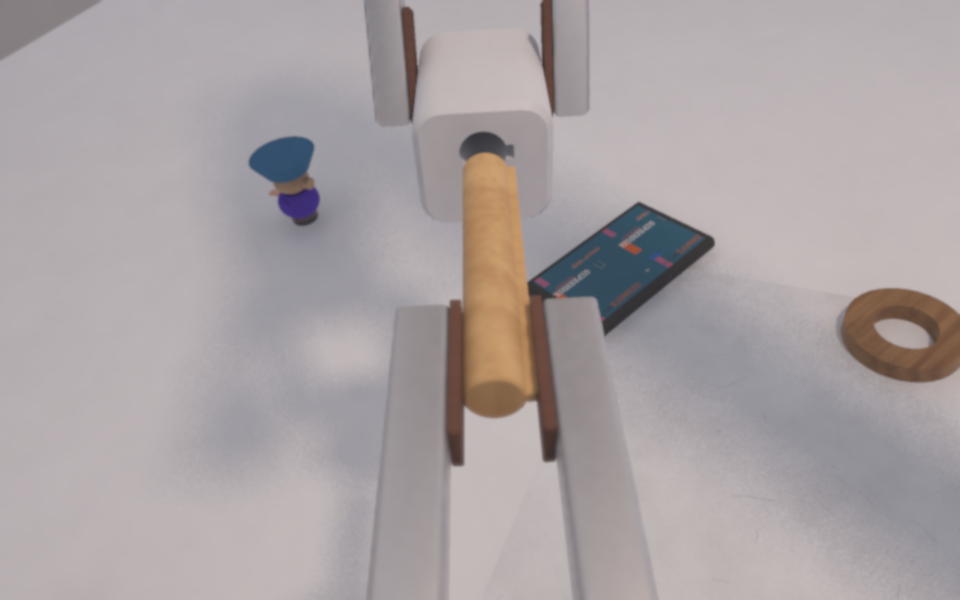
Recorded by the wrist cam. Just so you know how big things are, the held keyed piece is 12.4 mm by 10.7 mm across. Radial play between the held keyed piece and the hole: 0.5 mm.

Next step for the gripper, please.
It's lined up and straight, so slide it straight in.
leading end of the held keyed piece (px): [485, 171]
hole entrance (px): [483, 153]
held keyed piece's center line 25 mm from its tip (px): [487, 237]
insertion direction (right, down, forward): [-0.02, -0.68, 0.74]
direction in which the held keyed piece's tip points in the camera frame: [-0.02, -0.68, 0.74]
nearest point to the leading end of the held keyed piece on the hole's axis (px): [483, 171]
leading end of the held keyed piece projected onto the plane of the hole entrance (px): [484, 153]
